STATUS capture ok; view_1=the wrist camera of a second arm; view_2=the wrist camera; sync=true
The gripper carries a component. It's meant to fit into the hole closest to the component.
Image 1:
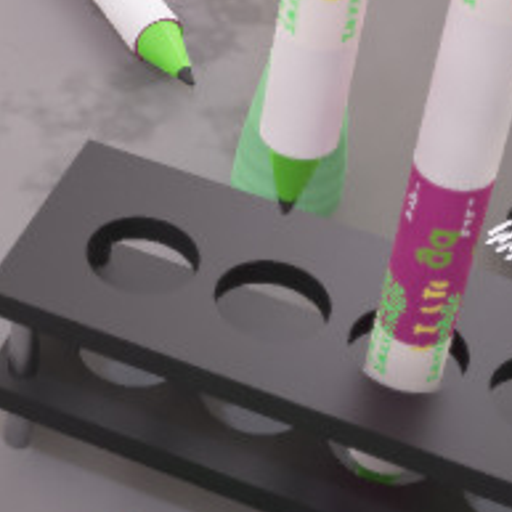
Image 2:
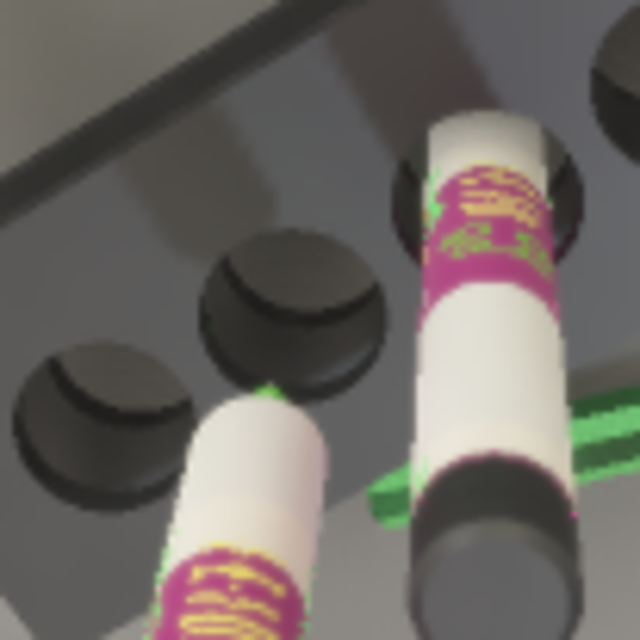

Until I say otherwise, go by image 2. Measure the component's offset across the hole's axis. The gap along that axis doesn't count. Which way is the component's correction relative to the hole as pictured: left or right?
Right
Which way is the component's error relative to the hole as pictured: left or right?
Left
